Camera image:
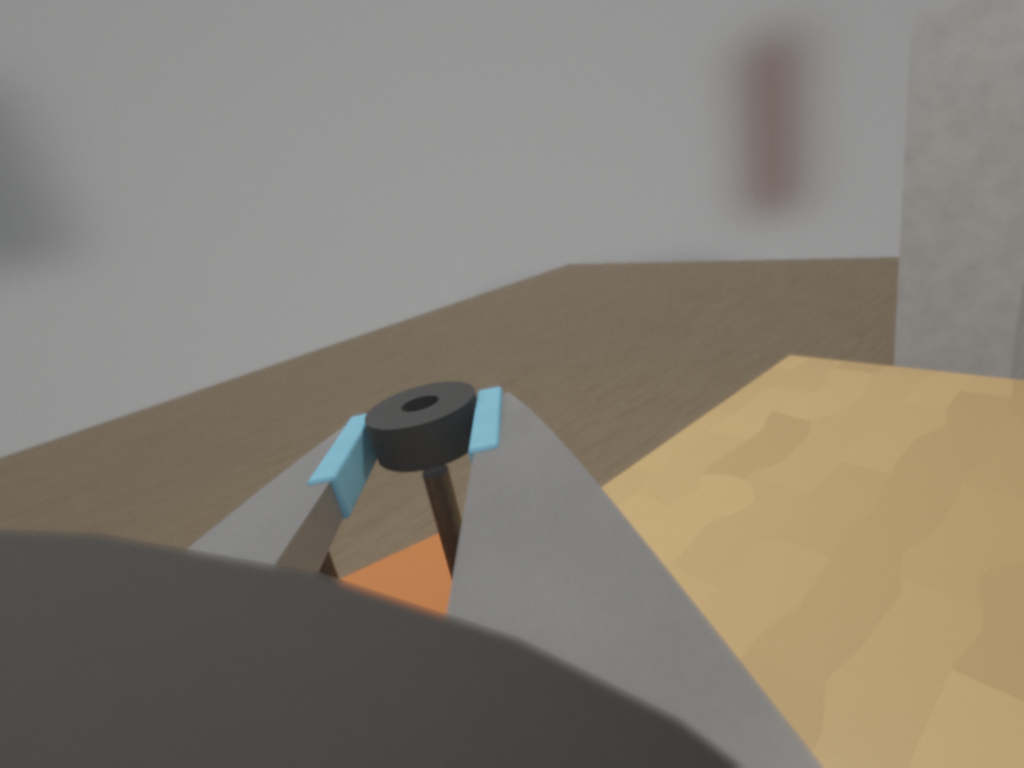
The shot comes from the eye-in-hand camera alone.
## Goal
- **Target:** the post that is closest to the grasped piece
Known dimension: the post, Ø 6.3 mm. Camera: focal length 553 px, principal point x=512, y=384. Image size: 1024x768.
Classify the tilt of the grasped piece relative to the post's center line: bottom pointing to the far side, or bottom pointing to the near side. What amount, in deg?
Near side, 0.4 deg
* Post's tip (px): x=435, y=471
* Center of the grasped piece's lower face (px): x=432, y=444
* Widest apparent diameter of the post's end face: 27 px
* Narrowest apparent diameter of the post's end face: 12 px
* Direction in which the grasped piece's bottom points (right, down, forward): [0.21, 0.92, 0.34]
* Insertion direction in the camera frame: [0.19, 0.92, 0.34]
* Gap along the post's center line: 7 mm
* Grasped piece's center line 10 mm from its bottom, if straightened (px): x=421, y=404
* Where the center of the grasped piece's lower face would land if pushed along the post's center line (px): x=439, y=471
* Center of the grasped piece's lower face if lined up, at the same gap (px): x=427, y=443
